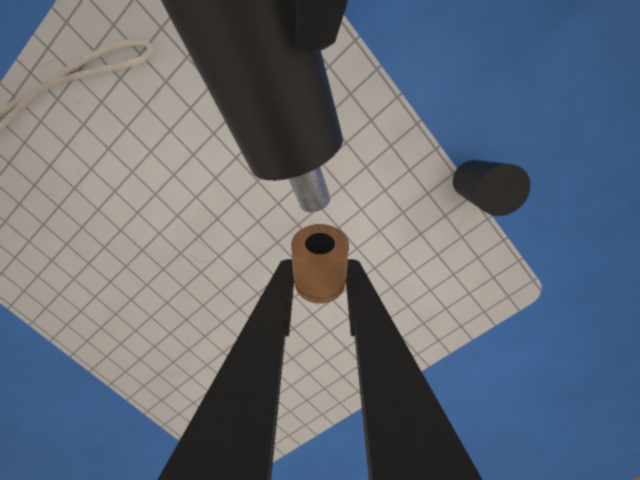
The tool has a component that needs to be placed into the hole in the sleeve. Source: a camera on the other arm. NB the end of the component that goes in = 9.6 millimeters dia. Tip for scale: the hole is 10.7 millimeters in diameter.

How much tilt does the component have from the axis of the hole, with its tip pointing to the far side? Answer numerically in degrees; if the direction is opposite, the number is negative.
-3
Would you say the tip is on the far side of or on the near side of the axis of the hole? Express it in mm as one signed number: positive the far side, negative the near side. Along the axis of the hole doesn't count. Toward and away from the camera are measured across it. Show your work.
Tip at (315, 202), hole at (319, 243)
Gap along the axis ≈ 21.4 mm
Pushed straight in, it lands at (316, 250)
Its miss has a component of 6.7 px to the near side
Scale that way ≈ 2.1 px/mm
Offset = 6.7 / 2.1 = 3.2 mm
Answer: -3.2
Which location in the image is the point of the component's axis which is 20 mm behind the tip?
(292, 142)
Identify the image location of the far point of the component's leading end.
(315, 193)
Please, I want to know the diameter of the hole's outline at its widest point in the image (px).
30
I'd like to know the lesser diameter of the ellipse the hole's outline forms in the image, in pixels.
22
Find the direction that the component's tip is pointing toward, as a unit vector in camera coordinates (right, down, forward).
[0.29, 0.69, 0.66]
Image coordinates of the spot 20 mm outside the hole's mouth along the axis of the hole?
(319, 199)
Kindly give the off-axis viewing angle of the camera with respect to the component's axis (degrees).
55
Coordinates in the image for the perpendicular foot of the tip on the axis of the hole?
(319, 195)
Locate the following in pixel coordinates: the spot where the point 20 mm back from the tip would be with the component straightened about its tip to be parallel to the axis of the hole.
(314, 141)
